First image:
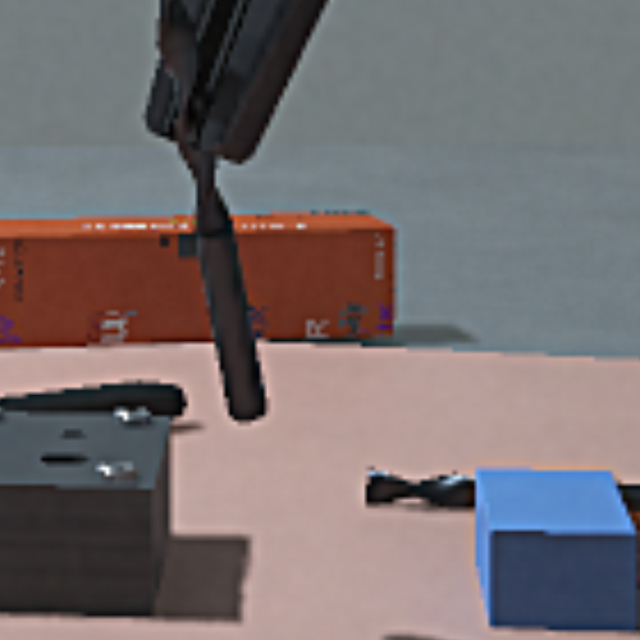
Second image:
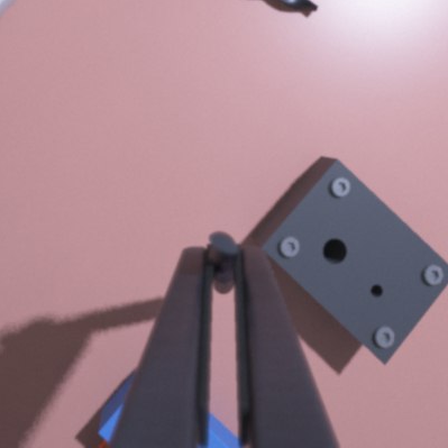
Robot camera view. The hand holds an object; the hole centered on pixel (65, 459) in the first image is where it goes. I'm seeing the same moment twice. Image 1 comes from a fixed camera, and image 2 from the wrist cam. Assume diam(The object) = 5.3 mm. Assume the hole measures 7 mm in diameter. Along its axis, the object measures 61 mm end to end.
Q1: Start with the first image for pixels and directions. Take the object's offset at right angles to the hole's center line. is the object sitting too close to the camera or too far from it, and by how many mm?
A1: too close to the camera, 21.9 mm
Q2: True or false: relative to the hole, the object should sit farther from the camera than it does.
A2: True
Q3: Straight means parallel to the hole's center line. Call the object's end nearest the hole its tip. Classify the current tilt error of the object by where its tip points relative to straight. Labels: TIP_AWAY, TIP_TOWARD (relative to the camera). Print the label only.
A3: TIP_AWAY
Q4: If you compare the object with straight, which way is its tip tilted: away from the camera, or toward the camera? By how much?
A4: Away from the camera, 17.7 degrees
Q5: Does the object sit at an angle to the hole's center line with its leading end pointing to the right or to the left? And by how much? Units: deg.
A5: right, 10.8°
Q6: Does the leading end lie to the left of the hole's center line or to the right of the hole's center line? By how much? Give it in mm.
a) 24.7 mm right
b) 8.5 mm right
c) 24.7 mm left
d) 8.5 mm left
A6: a
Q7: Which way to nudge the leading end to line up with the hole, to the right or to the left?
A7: left
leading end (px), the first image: (249, 414)
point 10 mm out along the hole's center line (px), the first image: (66, 387)
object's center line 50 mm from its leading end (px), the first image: (182, 70)
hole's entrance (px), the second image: (334, 251)
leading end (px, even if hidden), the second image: (223, 283)
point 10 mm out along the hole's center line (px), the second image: (346, 259)
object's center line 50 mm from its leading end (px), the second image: (223, 253)
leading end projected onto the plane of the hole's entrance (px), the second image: (218, 272)
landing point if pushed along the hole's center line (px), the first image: (248, 498)
